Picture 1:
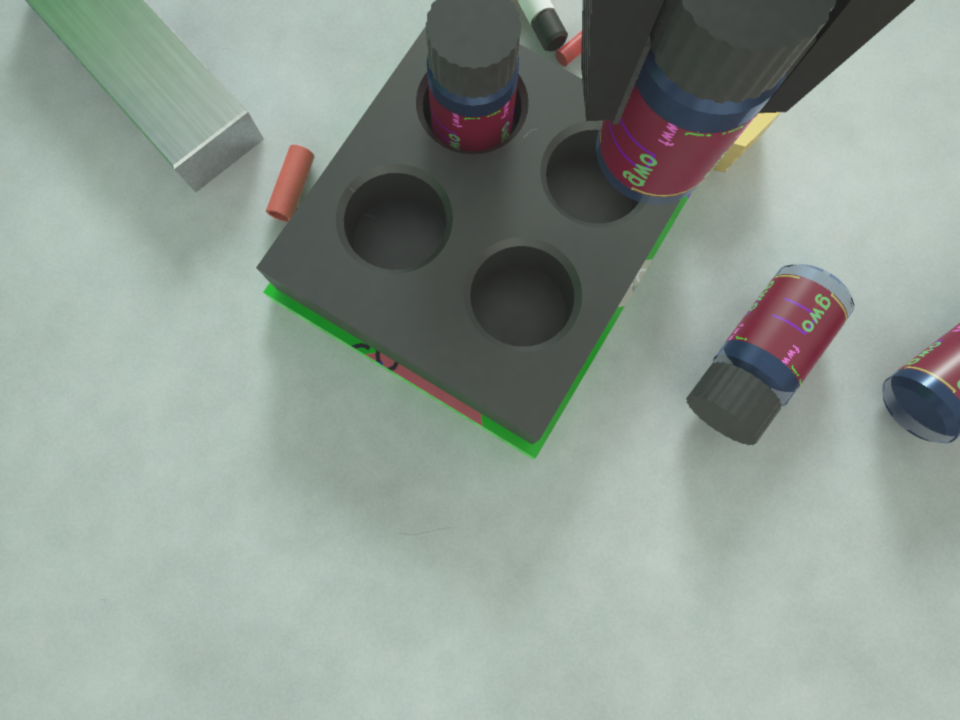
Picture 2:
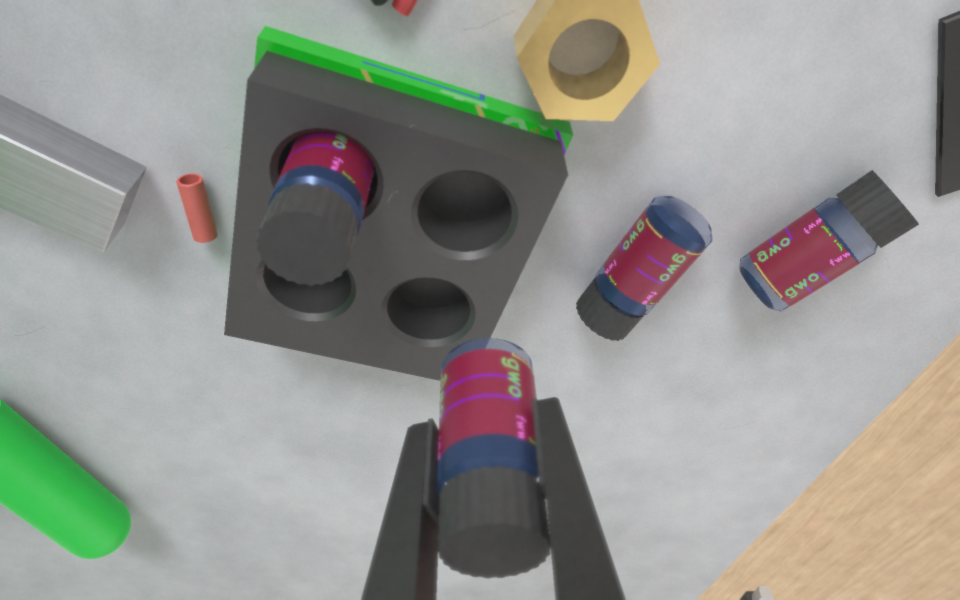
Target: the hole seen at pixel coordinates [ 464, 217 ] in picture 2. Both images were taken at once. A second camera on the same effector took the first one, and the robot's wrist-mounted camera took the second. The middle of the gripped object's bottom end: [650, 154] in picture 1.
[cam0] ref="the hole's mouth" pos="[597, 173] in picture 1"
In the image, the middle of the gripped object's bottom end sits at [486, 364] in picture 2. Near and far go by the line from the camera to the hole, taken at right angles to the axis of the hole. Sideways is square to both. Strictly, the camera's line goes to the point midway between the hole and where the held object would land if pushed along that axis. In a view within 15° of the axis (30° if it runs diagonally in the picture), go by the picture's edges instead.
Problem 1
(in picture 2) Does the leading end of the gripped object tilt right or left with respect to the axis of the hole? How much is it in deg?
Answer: 1° left

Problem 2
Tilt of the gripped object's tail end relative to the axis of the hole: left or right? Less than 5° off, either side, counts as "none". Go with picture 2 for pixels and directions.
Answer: none

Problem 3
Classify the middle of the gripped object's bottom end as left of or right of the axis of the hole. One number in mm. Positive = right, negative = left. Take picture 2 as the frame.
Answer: 5.8

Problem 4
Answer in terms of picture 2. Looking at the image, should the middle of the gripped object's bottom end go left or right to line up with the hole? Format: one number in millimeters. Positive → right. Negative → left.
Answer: -5.8
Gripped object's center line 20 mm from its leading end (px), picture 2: [489, 429]
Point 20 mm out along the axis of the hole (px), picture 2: [463, 260]
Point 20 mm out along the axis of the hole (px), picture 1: [613, 135]
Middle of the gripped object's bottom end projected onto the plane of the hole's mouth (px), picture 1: [607, 231]
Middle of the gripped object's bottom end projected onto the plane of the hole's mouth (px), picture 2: [484, 260]
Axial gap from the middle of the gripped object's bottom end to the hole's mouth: 42.3 mm

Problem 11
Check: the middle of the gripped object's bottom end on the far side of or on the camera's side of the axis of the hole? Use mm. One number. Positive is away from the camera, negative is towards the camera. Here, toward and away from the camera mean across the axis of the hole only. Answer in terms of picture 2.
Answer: 15.6

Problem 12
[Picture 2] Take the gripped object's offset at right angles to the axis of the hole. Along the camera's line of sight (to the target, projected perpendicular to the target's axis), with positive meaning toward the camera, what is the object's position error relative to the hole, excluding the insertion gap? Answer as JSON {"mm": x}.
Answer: {"mm": -15.6}
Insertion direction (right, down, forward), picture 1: [-0.02, 0.18, 0.98]
